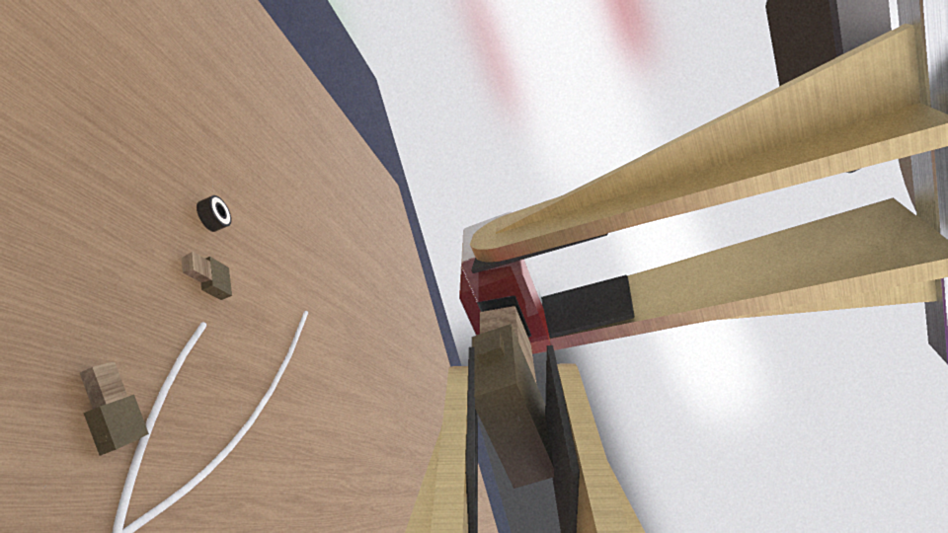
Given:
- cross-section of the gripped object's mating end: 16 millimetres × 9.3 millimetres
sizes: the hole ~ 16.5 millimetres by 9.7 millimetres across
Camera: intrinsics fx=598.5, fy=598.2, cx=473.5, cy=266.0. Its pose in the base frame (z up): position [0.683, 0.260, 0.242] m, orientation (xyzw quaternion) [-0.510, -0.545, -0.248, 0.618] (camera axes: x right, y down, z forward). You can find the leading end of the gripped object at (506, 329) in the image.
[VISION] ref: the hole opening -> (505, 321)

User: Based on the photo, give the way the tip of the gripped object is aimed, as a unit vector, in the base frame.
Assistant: [-0.74, 0.67, 0.06]

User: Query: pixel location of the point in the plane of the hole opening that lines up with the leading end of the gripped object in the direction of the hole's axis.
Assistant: (505, 322)

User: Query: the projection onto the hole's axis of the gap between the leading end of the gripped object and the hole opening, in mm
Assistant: 4 mm

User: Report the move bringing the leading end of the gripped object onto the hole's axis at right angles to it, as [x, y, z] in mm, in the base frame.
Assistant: [-0.1, -0.1, 0.0]

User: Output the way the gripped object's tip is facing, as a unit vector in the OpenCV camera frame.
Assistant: [0.01, -0.42, 0.91]

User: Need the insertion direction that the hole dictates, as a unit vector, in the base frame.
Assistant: [-0.74, 0.67, 0.05]

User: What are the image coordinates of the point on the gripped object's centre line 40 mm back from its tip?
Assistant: (514, 427)

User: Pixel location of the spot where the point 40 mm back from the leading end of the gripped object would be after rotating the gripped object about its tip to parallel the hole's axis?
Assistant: (514, 427)
